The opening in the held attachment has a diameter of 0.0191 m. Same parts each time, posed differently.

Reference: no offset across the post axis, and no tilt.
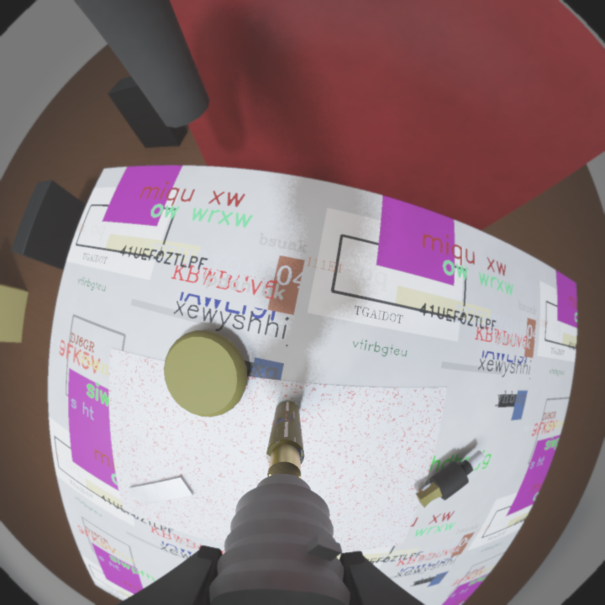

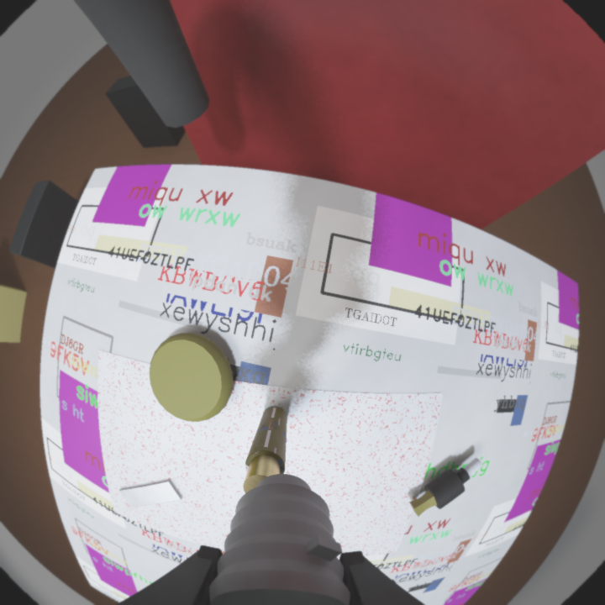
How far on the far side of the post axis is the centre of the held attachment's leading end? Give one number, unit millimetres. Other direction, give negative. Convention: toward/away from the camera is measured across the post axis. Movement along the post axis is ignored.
-4.7
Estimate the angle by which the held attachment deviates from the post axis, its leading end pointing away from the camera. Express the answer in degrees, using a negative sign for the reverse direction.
0
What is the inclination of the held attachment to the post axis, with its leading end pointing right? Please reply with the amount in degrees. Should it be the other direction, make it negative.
0
